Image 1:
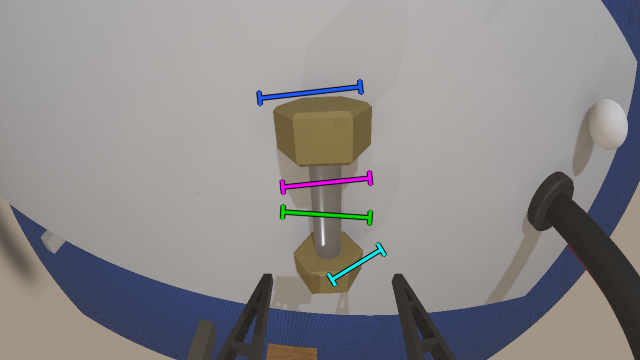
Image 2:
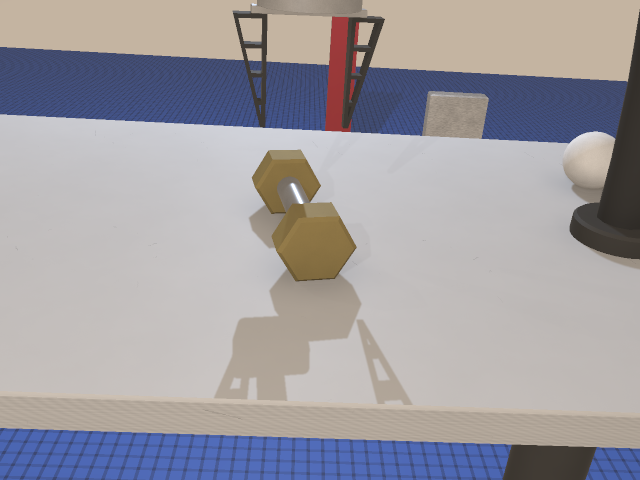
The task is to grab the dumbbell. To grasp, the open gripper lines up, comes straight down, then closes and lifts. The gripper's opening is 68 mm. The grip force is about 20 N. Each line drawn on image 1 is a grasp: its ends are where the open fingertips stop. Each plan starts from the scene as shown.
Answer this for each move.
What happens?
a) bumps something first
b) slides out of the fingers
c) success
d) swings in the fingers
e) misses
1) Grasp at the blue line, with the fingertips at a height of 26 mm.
e
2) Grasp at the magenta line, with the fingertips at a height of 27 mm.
d
